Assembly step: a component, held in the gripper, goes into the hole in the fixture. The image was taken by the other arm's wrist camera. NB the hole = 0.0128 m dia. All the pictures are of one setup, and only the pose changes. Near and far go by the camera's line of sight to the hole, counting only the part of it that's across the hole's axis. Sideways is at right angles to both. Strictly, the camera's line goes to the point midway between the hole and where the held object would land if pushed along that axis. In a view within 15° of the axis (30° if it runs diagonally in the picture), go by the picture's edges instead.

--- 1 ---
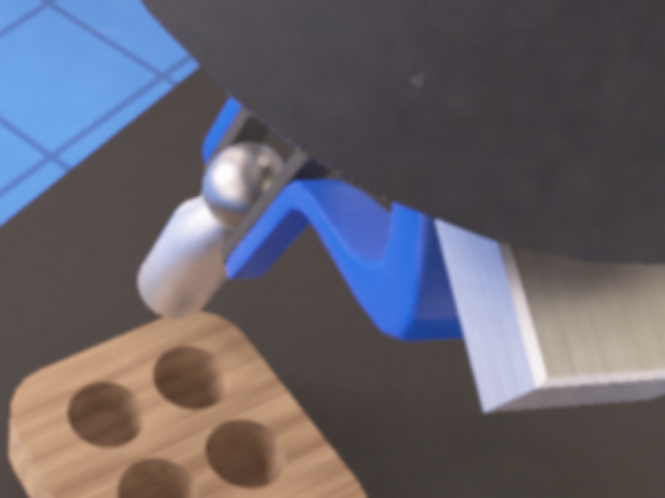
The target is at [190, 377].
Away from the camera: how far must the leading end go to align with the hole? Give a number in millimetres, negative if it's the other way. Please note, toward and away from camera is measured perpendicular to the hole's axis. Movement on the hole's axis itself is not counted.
-12.5
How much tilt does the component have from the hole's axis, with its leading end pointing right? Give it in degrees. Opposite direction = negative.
-12

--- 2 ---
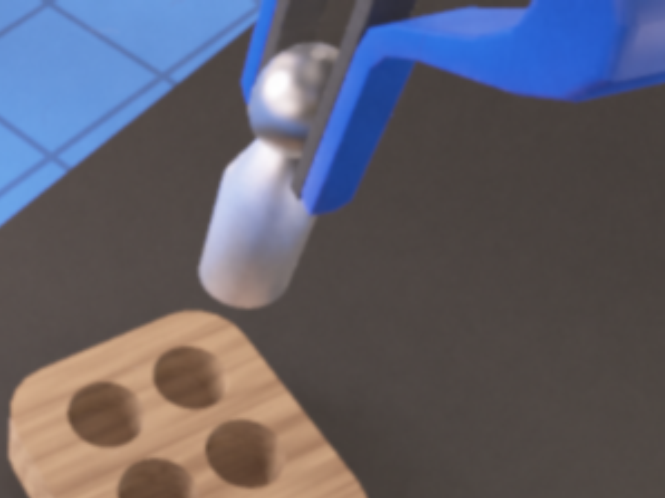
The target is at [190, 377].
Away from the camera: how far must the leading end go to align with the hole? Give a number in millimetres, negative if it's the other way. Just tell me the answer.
-1.1
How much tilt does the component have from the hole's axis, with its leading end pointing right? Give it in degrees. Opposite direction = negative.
3

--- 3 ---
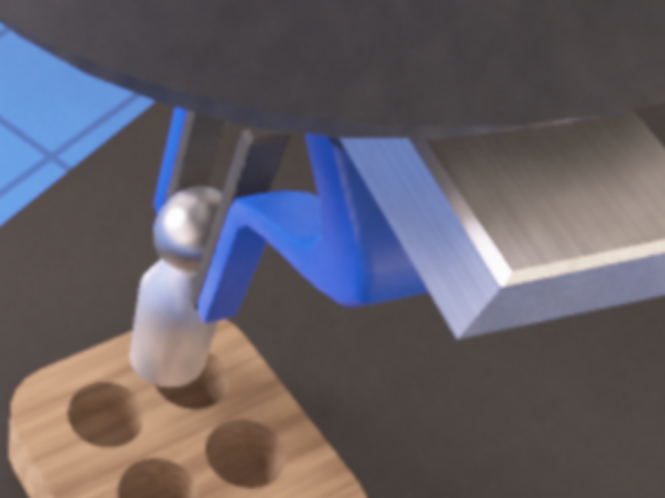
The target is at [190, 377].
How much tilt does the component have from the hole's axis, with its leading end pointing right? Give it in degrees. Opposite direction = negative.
4

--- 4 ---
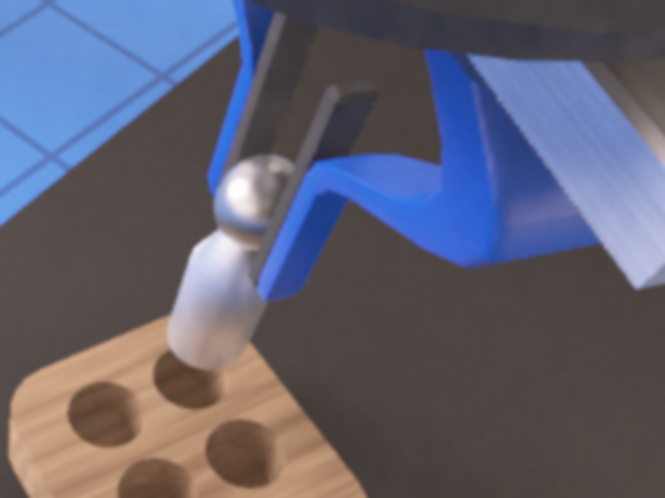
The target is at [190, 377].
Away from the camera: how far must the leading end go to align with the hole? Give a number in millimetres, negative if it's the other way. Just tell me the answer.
0.0
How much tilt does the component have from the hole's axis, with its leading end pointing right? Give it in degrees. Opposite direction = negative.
0

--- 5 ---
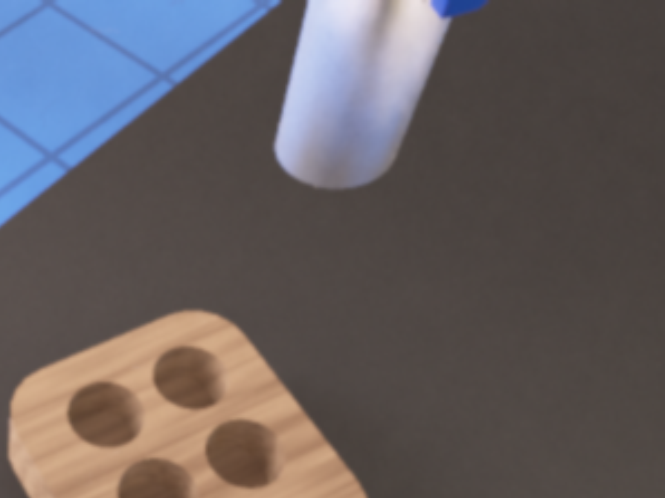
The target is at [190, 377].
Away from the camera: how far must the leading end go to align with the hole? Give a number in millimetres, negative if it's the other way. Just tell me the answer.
3.1
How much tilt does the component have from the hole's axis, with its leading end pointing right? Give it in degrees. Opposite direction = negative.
7

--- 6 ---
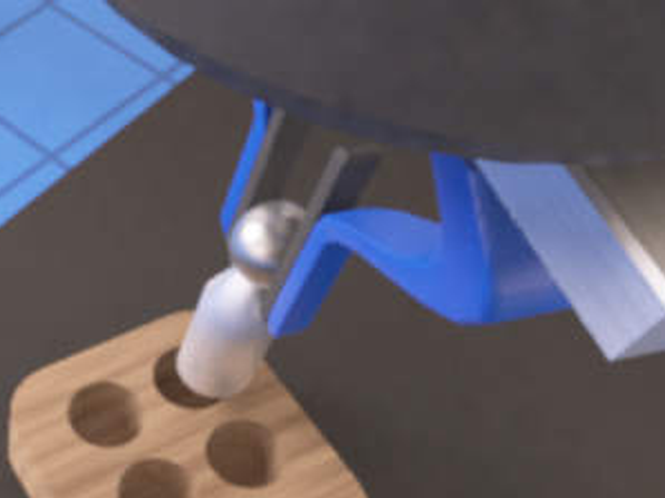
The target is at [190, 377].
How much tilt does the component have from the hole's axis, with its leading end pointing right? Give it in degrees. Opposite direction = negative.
-1

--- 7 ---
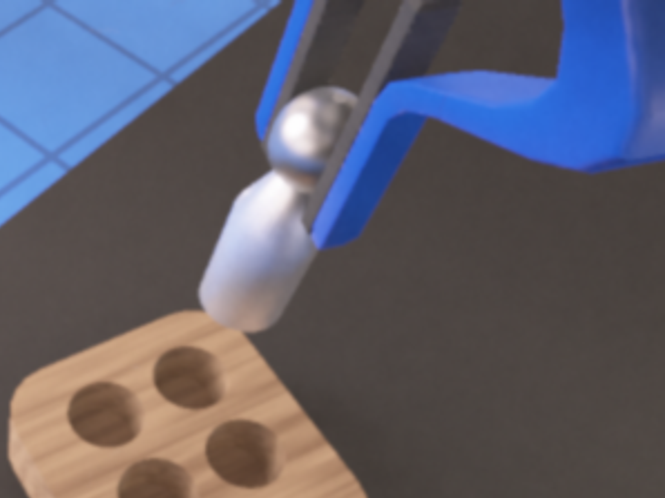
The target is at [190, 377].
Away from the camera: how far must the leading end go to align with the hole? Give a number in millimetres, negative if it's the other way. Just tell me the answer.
-1.8
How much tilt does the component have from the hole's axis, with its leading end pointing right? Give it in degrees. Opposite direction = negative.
-2

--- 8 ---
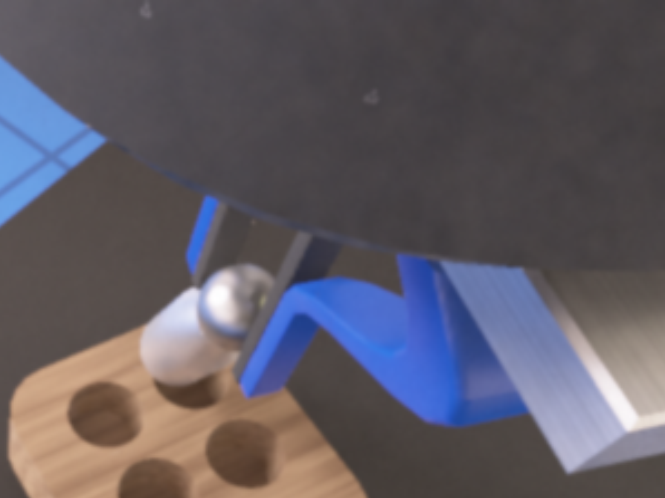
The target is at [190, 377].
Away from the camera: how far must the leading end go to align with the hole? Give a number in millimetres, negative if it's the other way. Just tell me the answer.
-1.1
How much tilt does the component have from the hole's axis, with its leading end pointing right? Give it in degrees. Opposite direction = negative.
-13
